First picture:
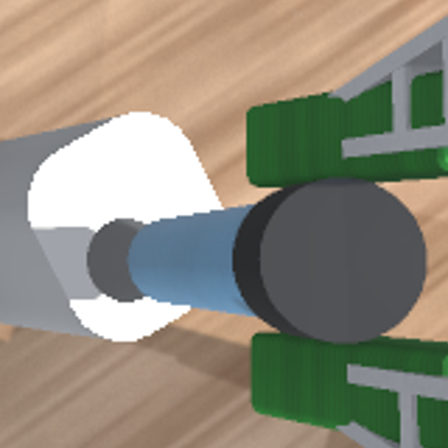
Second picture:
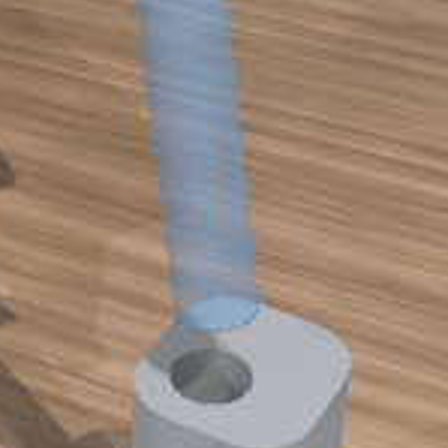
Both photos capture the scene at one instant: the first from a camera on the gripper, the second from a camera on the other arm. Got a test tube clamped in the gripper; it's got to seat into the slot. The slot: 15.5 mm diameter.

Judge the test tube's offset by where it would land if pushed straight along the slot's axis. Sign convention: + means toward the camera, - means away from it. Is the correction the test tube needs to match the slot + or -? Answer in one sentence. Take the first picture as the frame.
The correction is +.
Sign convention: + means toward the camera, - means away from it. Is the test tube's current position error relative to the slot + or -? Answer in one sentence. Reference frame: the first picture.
The error is -.
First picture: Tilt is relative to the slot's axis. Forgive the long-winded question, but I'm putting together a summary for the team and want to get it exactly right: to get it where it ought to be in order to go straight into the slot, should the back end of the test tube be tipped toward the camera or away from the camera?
Away
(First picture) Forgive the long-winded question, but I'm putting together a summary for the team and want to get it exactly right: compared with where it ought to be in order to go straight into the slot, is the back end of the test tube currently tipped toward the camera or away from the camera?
Toward
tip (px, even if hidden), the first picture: (170, 260)
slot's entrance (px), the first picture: (126, 260)
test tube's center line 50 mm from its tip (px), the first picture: (246, 260)
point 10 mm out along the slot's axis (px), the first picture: (151, 260)
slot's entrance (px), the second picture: (211, 376)
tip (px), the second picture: (217, 316)
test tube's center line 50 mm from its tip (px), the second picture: (186, 48)
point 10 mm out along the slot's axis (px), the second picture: (213, 334)
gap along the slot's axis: 15 mm
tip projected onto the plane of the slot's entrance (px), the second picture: (214, 379)
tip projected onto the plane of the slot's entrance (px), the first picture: (131, 260)
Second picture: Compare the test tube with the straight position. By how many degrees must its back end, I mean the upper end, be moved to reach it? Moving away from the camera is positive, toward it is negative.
-13°
